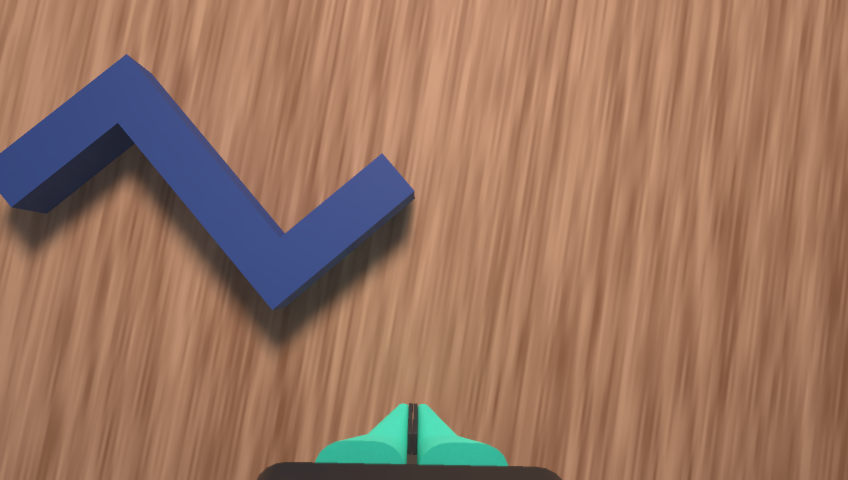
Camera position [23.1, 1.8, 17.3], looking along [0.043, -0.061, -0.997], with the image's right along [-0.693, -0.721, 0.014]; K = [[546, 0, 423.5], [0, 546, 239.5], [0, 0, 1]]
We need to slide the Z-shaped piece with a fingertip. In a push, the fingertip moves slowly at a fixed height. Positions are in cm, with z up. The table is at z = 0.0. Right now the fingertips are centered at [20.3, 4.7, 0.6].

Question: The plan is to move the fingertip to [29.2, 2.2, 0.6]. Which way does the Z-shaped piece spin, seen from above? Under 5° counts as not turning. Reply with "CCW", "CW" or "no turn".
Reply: CCW

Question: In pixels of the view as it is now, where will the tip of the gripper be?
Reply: [272, 146]

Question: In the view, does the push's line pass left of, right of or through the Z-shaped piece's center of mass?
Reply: Right of it
